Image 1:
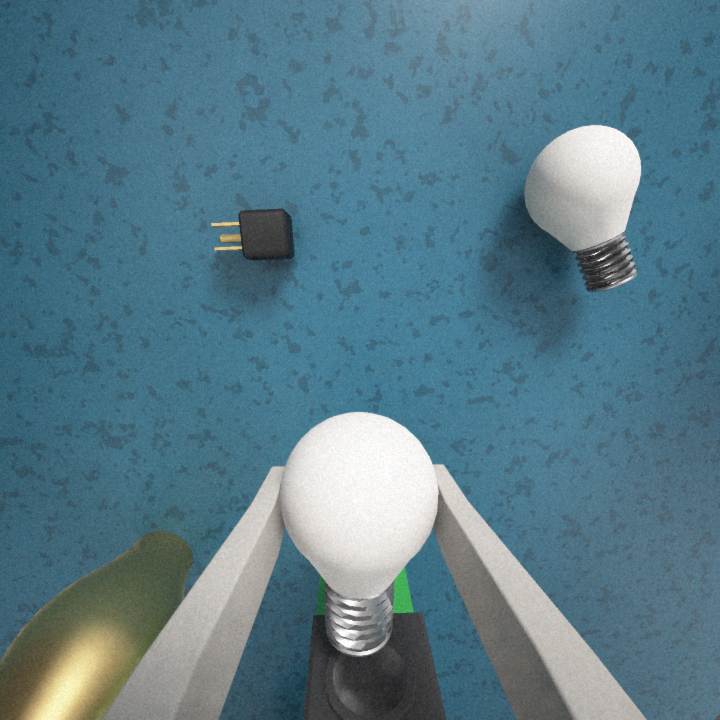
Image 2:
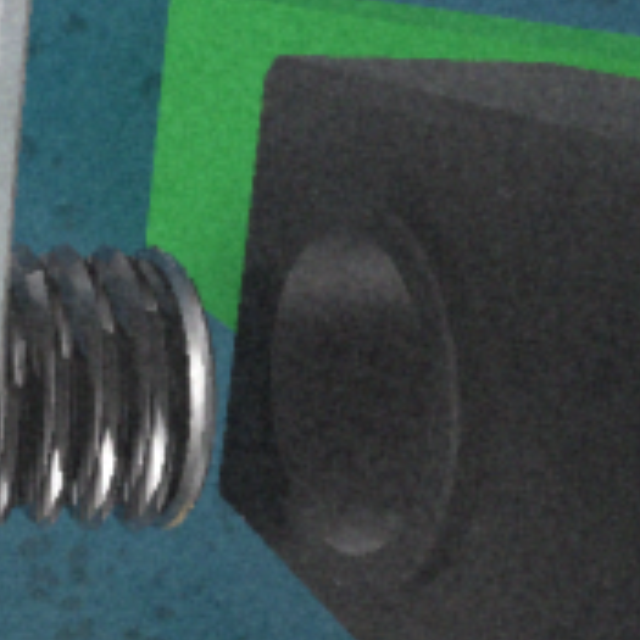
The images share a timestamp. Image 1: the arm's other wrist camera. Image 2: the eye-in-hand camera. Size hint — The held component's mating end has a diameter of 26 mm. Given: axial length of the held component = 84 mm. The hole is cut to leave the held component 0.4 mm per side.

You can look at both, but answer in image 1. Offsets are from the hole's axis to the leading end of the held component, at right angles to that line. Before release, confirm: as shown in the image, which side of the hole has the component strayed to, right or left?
Left
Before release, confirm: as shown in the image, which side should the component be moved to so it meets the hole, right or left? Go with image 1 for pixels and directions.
Right
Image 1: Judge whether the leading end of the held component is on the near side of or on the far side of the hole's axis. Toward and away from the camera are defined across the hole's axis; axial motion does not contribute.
Far side
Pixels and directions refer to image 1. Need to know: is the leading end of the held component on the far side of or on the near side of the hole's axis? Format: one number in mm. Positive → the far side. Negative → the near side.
9
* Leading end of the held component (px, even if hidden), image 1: (359, 625)
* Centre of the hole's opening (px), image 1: (370, 674)
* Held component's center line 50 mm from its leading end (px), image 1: (359, 510)
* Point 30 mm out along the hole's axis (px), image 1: (370, 606)
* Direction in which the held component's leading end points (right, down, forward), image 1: [0.00, 0.97, 0.24]
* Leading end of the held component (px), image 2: (164, 387)
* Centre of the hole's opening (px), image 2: (340, 388)
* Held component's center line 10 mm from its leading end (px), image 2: (55, 384)
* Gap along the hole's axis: 11 mm
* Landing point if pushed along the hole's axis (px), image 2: (284, 390)
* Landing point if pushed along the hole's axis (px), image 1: (359, 648)
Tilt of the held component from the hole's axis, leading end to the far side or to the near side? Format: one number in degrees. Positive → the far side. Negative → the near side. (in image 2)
0
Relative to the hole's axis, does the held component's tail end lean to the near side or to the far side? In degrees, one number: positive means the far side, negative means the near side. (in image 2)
0
